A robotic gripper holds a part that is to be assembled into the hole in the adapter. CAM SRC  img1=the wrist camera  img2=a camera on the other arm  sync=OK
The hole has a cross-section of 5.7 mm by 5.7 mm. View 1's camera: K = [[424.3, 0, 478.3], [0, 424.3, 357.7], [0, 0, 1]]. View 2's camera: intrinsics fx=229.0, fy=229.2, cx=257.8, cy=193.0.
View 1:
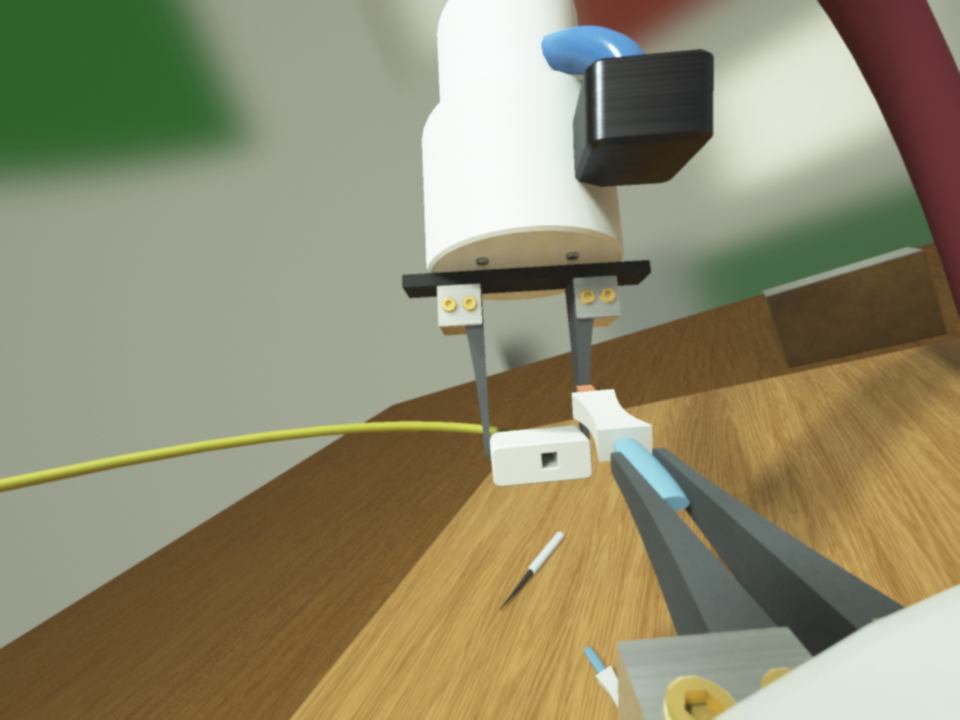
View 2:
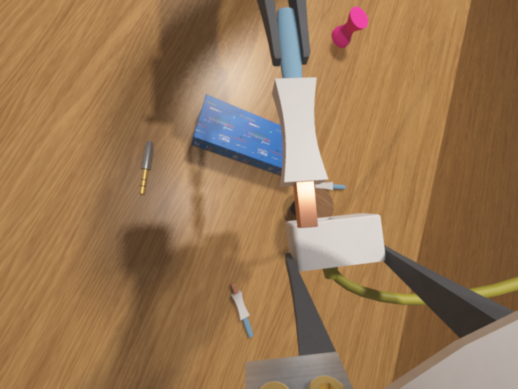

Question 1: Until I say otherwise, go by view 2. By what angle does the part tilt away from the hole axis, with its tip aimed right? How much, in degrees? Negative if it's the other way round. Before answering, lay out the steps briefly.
Tip at (307, 227)
50 mm back along its center line: (291, 73)
If it were straight, that would be at (289, 65)
The difference has a component of 0.8 px right
At about 3.22 px/mm, that's 0.8 / 3.22 = 0.2 mm
Its tail end leans asin(0.2 / 50) = 0° that way
Final answer: 0
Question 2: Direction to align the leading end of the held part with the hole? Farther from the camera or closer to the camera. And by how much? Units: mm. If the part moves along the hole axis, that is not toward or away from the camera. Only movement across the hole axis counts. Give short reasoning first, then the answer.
View 2: tip at (307, 227), hole at (324, 218)
View 1: tip at (584, 392), hole at (550, 460)
Let g be the gap along the axis, d the offset away from view 2's camera, and s the offset to the right in view 2
s ≈ -6.0 mm
In view 2 it looks -2.1 mm out along the axis: 1.0 g + 0.1 d = -2.1
In view 1 it looks -15.9 mm out along the axis: 0.36 g + 0.73 d - 0.57 s = -15.9
Solving: g = 0.6 mm, d = -26.7 mm
Final answer: Farther, 26.7 mm
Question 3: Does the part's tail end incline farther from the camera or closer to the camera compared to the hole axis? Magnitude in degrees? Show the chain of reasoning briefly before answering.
Tip at (307, 227)
50 mm back along its center line: (291, 73)
If it were straight, that would be at (289, 65)
The difference has a component of 8.3 px farther from the camera
At about 1.72 px/mm, that's 8.3 / 1.72 = 4.8 mm
Its tail end leans asin(4.8 / 50) = 6° that way, so its tip points closer to the camera
Final answer: Farther, 6 deg
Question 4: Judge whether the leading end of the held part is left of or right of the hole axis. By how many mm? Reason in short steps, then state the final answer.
Tip at (307, 227), hole at (324, 218)
Gap along the axis ≈ 0.4 mm
Pushed straight in, it lands at (307, 228)
Its miss has a component of 17.4 px left
Scale that way ≈ 2.91 px/mm
Offset = 17.4 / 2.91 = 6.0 mm
Final answer: Left, 6.0 mm
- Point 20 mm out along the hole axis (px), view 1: (560, 482)
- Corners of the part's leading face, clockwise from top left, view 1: (576, 386), (591, 384), (591, 398), (577, 399)
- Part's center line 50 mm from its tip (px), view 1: (630, 450)
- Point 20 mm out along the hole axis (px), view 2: (318, 170)
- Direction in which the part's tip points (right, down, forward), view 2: [0.07, 0.99, -0.13]
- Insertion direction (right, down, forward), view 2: [0.10, 0.99, -0.04]
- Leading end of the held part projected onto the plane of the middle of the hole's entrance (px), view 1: (583, 392)
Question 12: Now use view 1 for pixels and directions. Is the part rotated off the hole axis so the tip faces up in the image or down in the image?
Up
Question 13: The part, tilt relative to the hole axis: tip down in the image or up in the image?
Up
